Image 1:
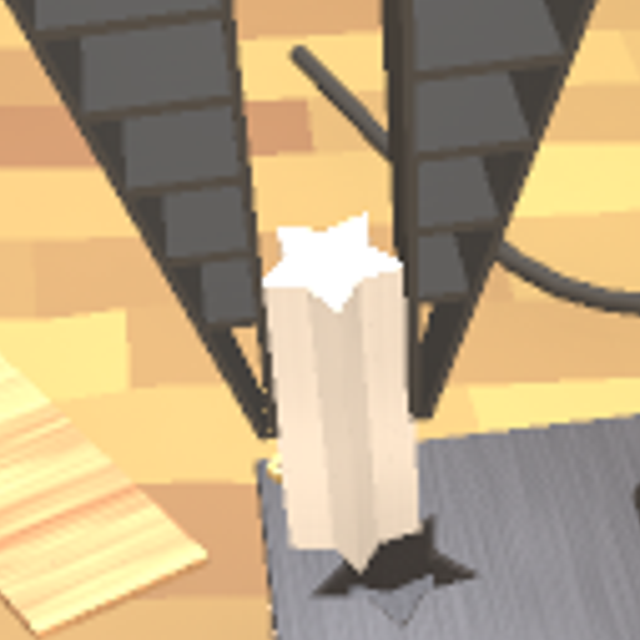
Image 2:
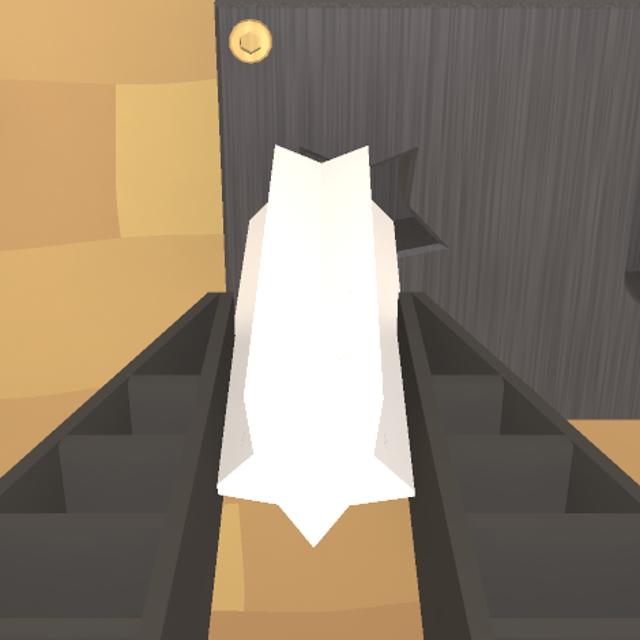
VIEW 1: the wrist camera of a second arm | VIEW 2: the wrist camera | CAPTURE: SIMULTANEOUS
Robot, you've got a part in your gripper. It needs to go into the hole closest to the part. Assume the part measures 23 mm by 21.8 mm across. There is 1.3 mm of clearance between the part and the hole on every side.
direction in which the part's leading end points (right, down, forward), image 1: [0.10, 0.58, 0.81]
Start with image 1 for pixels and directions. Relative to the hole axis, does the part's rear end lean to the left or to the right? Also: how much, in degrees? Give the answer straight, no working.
left, 1 degree
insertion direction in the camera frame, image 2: [0.00, -0.40, 0.92]
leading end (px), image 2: (321, 200)
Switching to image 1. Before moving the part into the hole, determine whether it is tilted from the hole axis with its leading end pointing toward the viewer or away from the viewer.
away
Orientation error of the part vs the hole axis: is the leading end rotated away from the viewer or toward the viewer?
away
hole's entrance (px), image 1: (392, 567)
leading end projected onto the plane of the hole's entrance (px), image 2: (321, 186)
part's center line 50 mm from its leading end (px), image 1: (332, 302)
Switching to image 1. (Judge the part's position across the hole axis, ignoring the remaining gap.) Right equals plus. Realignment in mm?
6.4 mm
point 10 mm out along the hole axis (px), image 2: (359, 247)
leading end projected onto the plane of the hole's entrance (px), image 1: (354, 548)
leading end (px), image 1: (353, 523)
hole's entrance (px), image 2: (357, 220)
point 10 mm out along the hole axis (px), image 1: (389, 524)
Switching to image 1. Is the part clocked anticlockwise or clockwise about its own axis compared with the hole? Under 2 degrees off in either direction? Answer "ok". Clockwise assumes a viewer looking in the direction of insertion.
ok
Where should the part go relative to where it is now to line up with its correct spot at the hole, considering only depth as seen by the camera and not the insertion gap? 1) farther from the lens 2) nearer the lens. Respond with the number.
2
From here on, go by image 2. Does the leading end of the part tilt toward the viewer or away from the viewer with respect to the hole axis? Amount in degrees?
toward, 6 degrees
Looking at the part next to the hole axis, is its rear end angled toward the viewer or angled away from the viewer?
away
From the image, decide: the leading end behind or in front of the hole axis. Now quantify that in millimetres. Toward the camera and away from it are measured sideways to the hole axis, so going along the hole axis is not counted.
in front, 6.5 mm
